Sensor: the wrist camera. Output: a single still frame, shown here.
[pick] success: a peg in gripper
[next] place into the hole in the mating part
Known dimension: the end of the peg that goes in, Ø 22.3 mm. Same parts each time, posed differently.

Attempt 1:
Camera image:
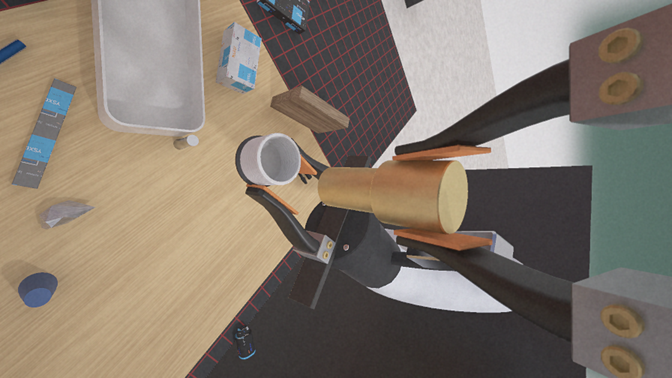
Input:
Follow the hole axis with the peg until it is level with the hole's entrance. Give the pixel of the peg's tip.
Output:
[312, 186]

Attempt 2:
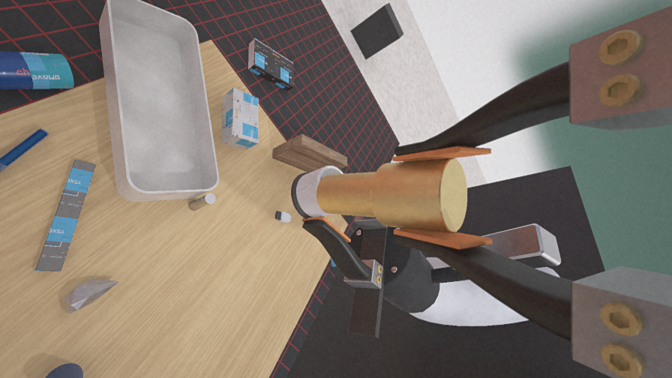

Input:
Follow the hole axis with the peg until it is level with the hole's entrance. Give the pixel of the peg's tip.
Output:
[327, 195]

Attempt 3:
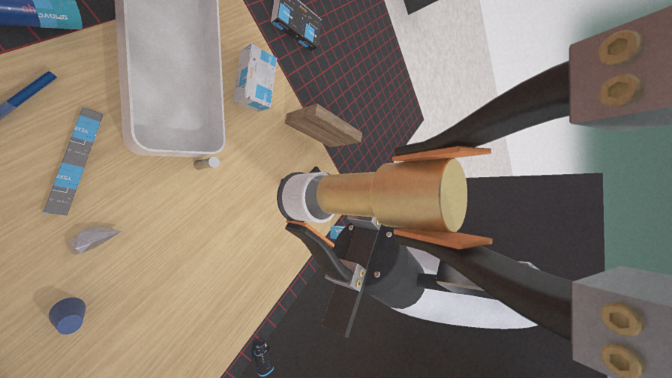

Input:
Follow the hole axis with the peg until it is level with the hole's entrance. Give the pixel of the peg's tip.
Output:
[326, 194]

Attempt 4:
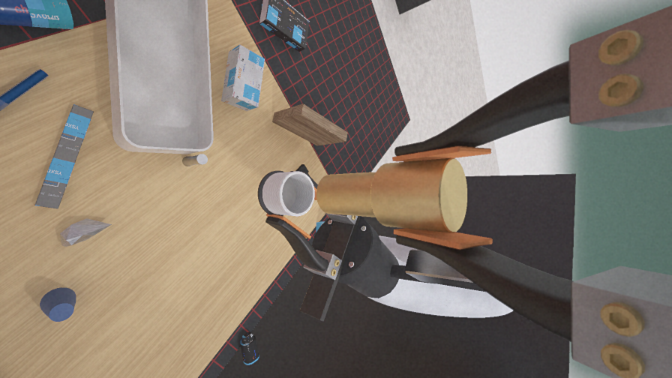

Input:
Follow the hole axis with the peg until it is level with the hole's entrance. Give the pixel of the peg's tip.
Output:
[298, 193]

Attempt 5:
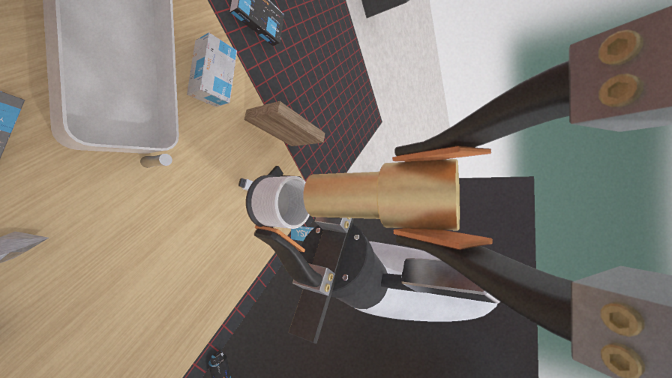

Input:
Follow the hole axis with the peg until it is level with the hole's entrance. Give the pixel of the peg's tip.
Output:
[296, 195]

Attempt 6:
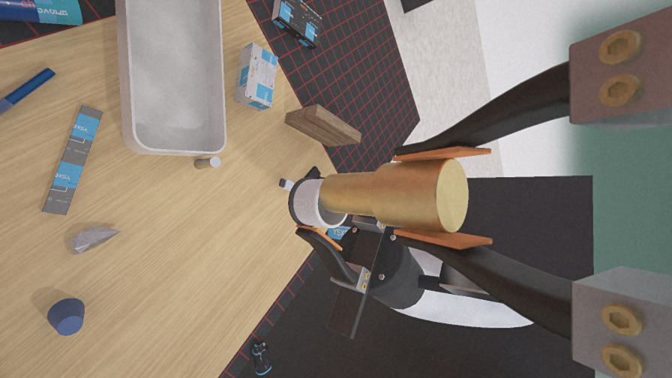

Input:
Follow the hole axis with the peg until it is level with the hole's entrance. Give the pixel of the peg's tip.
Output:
[333, 193]

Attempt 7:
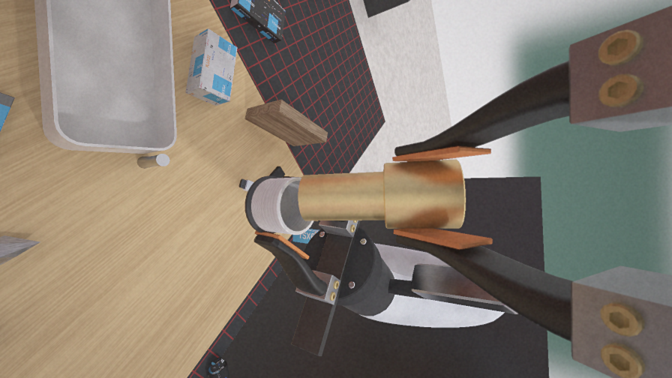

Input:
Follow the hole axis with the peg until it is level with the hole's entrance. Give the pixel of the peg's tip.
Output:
[298, 197]

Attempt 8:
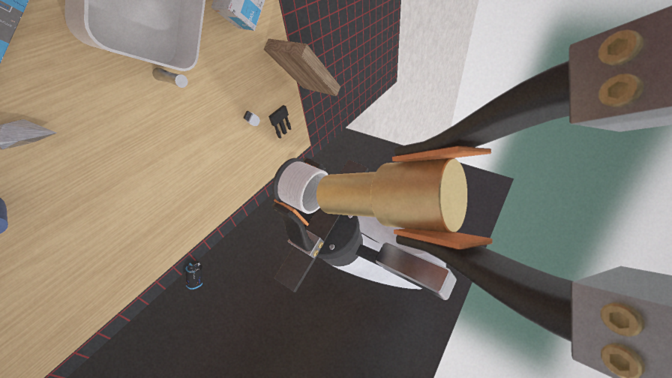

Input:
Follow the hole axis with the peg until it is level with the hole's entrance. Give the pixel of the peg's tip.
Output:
[310, 184]
